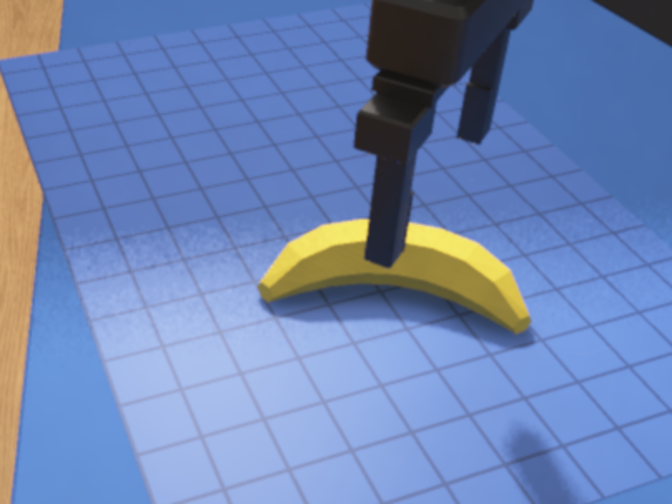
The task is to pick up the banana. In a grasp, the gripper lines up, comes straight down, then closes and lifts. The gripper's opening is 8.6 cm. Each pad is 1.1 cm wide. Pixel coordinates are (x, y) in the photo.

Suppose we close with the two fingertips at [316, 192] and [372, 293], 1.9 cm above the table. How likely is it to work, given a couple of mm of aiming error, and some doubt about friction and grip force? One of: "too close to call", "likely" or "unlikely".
too close to call
